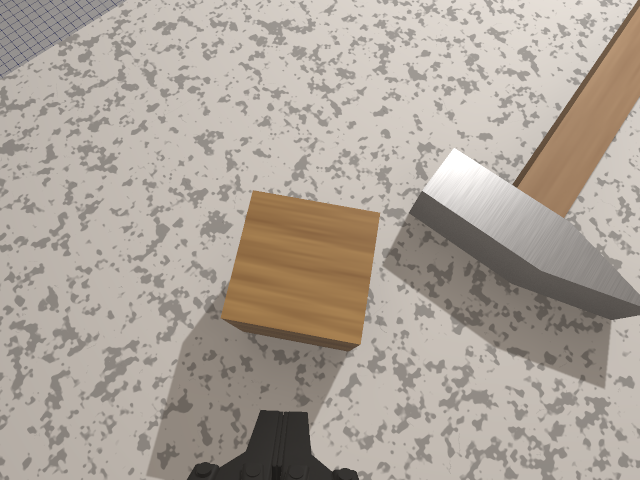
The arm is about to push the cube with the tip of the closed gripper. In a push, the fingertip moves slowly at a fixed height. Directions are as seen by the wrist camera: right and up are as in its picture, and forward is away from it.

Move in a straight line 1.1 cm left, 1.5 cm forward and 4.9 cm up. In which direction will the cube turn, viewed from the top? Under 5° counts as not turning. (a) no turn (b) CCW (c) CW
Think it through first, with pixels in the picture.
The push goes from (283, 429) to (259, 296).
In the picture, it goes mostly up.
The center of mass is at (304, 277). Projected to the push's height, it's at (304, 270).
The push's line passes left of the center of mass.
Pushing up, left of the center of mass, turns it clockwise.
Answer: c

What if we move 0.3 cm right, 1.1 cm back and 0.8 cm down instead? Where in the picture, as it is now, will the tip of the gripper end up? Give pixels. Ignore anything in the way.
(289, 464)

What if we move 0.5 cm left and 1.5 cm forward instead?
(274, 412)

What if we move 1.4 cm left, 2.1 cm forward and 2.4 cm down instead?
(256, 461)
